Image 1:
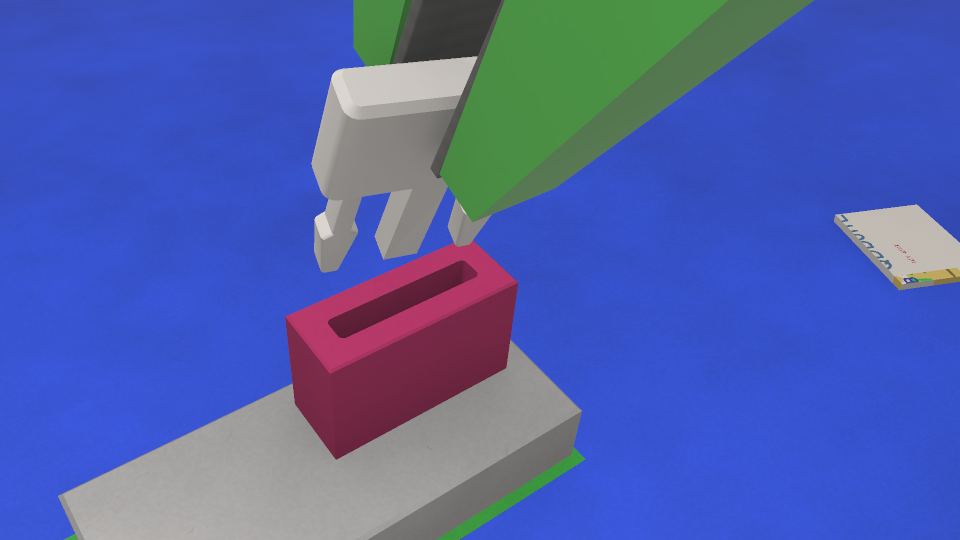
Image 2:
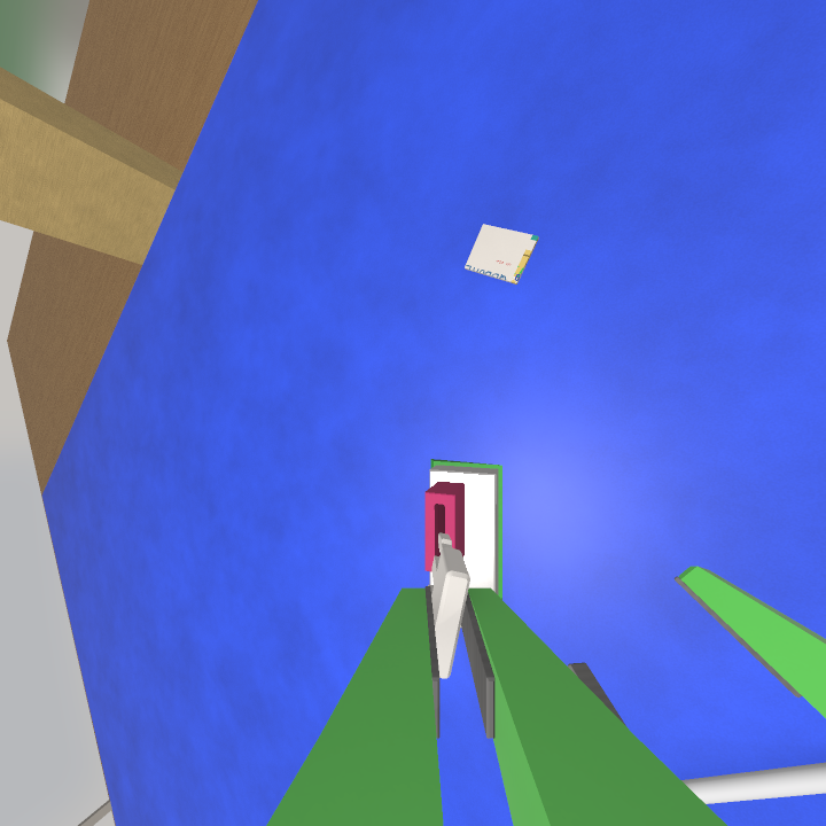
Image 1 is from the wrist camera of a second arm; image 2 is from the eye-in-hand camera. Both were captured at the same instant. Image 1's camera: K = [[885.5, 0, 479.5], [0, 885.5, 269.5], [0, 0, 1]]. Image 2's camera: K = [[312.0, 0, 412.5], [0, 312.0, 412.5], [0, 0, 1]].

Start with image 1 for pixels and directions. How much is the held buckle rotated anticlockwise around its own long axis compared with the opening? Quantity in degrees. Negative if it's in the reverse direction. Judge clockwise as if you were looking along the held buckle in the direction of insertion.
-12
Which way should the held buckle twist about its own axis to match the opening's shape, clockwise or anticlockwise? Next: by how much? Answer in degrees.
12 degrees anticlockwise
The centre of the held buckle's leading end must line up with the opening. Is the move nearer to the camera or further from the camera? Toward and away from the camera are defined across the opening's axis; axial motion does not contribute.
Further
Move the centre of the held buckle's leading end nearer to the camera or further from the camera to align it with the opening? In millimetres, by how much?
5.9 mm further
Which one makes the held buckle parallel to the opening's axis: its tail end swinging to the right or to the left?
Left
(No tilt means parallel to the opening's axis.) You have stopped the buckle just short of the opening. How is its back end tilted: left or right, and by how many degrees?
Right, 12°
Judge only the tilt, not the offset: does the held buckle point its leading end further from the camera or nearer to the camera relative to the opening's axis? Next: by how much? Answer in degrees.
17 degrees further
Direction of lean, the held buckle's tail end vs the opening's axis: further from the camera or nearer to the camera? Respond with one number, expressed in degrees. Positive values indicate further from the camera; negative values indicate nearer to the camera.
-17
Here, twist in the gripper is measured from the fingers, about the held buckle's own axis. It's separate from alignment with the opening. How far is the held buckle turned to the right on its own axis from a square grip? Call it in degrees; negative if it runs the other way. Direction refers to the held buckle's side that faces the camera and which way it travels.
-12
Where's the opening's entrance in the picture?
(405, 297)
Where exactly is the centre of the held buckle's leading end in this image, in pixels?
(394, 246)
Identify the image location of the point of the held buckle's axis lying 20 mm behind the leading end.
(427, 168)
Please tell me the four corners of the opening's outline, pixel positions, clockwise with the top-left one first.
(325, 321), (463, 259), (480, 275), (341, 340)
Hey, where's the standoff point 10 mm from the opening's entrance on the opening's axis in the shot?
(406, 253)
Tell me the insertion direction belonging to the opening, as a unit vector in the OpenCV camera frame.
[-0.07, 0.73, 0.68]
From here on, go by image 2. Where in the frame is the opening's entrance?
(439, 533)
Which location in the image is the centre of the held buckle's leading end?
(437, 562)
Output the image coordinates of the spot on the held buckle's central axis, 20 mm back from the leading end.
(442, 590)
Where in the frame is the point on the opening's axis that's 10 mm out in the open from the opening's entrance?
(433, 542)
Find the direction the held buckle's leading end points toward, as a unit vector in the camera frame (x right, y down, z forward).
[0.00, 0.00, 1.00]
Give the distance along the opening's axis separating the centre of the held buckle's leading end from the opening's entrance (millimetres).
16.6
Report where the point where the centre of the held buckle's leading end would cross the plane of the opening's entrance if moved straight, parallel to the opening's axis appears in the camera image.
(448, 545)
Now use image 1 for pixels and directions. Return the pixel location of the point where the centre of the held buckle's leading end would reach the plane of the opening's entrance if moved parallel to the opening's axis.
(394, 322)
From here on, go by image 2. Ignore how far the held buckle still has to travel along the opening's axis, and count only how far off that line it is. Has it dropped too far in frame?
Yes
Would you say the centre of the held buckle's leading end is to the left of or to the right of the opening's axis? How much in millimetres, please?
3.9 mm right
